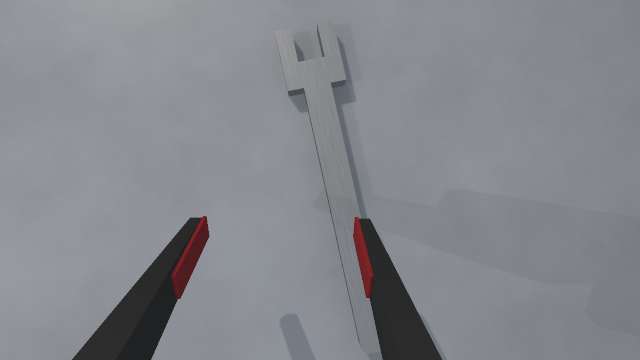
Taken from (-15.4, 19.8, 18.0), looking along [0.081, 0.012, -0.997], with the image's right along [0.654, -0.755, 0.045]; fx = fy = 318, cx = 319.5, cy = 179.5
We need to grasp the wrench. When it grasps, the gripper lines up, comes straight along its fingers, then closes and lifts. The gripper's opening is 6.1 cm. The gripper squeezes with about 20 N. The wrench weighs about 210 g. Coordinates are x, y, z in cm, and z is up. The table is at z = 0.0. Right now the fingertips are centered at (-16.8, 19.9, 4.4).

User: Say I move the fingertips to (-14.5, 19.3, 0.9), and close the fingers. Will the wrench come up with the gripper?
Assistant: Yes
